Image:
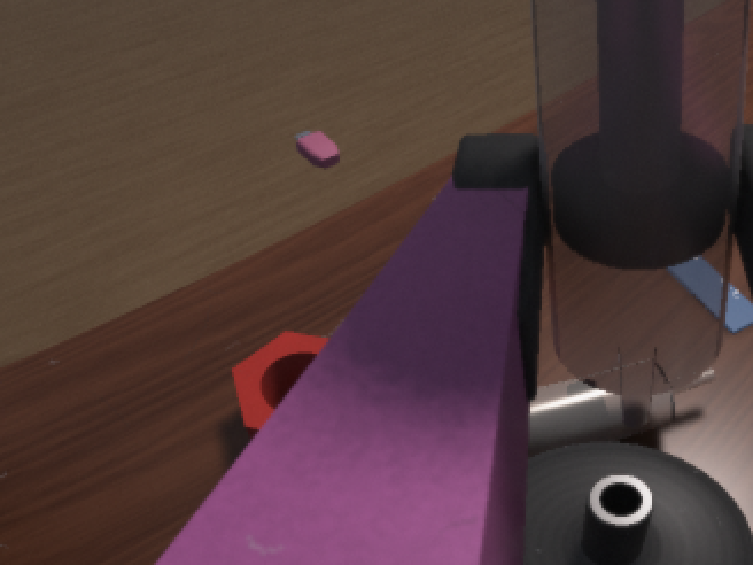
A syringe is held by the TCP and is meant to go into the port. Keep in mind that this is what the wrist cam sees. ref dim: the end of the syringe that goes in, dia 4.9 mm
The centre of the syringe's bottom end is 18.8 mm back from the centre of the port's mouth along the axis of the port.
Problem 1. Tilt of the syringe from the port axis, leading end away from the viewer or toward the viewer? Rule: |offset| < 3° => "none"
none

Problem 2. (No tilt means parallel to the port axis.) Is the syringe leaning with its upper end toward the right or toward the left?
Its upper end is leaning toward the left.

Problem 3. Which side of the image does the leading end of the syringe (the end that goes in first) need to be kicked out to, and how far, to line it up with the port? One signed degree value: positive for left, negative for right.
5°

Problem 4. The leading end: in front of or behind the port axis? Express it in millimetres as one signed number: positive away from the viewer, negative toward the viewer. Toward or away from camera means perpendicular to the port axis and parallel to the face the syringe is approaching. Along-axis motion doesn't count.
3.3
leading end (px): (635, 417)
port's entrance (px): (621, 499)
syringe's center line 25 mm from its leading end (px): (638, 295)
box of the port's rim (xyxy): [599, 482, 642, 516]
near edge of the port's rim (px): (617, 516)
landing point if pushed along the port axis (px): (623, 482)
